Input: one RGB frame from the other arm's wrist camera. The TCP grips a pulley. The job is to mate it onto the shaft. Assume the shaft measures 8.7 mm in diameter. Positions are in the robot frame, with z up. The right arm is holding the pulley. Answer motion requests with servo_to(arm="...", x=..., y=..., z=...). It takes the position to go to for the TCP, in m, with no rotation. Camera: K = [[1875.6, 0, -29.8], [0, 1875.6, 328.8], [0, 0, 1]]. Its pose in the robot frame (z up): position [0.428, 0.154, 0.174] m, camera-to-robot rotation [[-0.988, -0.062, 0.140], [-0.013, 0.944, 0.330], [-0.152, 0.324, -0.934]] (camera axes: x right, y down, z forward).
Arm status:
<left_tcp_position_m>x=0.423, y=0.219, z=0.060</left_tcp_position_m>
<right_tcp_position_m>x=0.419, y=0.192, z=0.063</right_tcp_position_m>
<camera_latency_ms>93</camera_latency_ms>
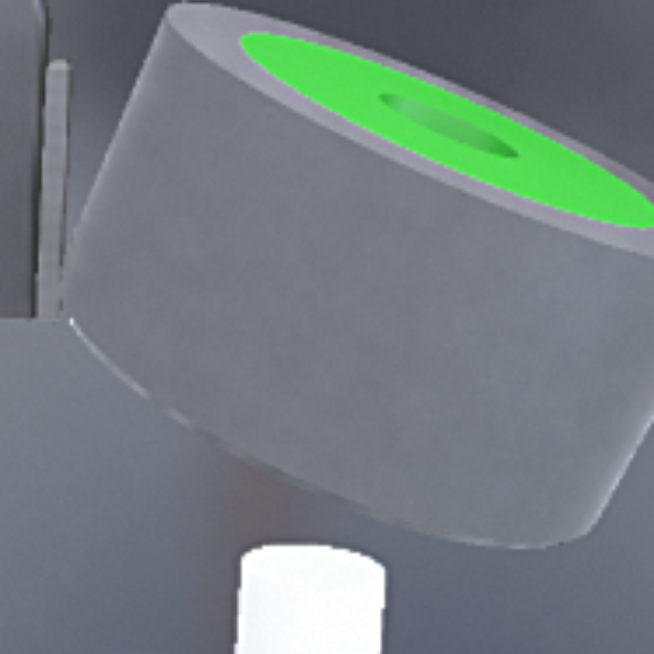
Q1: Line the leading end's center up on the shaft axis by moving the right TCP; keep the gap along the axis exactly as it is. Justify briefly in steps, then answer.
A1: Now at x=0.419, y=0.192, z=0.063
Move by x=0.000, y=0.000, z=0.003
x: 0.419 + 0.000 = 0.419
y: 0.192 + 0.000 = 0.192
z: 0.063 + 0.003 = 0.066
Answer: servo_to(arm="right", x=0.419, y=0.192, z=0.066)
